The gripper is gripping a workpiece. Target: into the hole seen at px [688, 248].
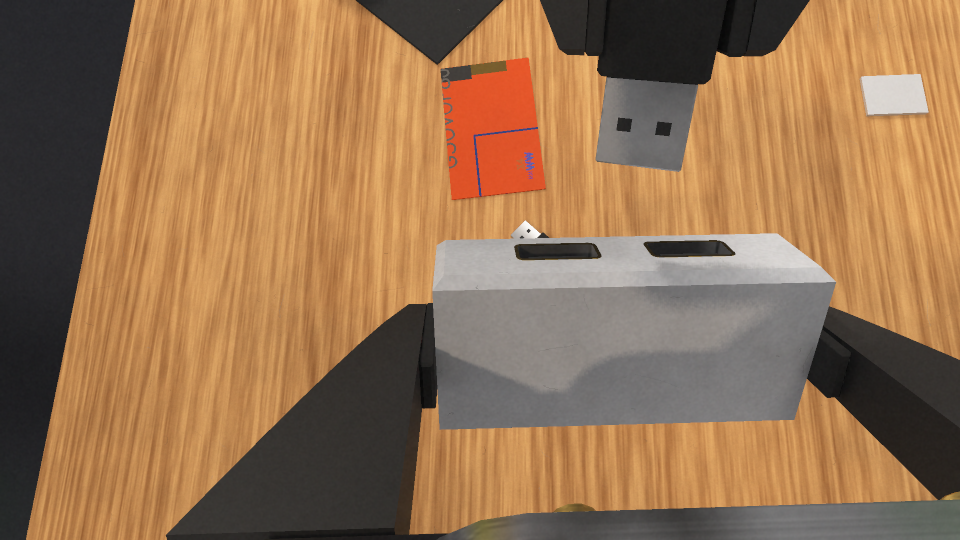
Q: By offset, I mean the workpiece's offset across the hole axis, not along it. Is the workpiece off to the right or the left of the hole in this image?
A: The left
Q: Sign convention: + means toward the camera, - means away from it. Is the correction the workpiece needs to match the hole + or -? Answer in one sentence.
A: The correction is -.
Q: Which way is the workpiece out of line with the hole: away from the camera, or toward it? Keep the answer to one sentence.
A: It is out of line toward the camera.
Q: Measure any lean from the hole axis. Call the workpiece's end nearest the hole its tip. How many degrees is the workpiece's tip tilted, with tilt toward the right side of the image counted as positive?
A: -3°
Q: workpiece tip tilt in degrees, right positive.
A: -3
